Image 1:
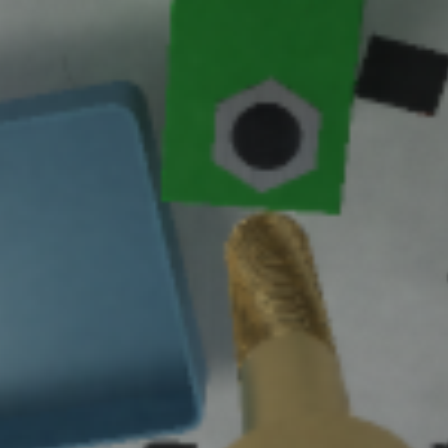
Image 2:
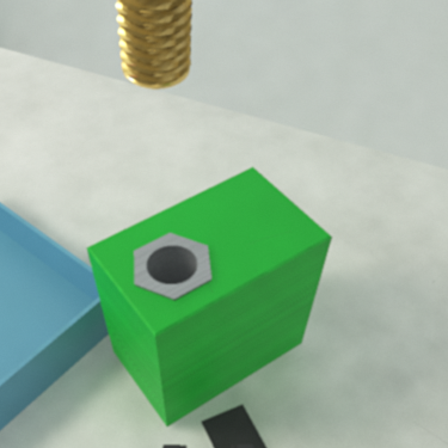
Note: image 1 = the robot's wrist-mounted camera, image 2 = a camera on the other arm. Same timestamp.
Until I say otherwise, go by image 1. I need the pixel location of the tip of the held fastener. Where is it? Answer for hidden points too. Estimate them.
(267, 248)
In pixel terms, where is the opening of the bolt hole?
(266, 136)
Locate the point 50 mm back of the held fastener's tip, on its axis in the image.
(284, 345)
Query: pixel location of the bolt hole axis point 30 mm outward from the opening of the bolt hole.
(266, 169)
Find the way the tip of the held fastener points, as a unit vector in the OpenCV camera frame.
[-0.07, -0.37, 0.93]
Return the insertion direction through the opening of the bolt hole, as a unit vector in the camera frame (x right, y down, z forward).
[0.00, -0.37, 0.93]
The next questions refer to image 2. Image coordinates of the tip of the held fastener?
(156, 69)
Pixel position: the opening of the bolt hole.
(172, 264)
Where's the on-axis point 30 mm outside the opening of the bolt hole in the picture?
(168, 210)
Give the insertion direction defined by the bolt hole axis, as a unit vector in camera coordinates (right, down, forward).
[0.02, 0.54, 0.84]
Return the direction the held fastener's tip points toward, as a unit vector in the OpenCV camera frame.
[-0.02, 0.50, 0.87]
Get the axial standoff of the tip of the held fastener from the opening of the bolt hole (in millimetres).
84.7 mm
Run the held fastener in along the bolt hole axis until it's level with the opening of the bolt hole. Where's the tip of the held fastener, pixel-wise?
(170, 266)
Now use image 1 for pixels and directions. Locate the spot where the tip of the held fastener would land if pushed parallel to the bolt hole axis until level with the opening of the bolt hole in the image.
(267, 139)
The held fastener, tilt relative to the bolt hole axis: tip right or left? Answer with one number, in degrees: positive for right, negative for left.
-4
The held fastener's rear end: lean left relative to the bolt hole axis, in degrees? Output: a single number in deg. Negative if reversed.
-4
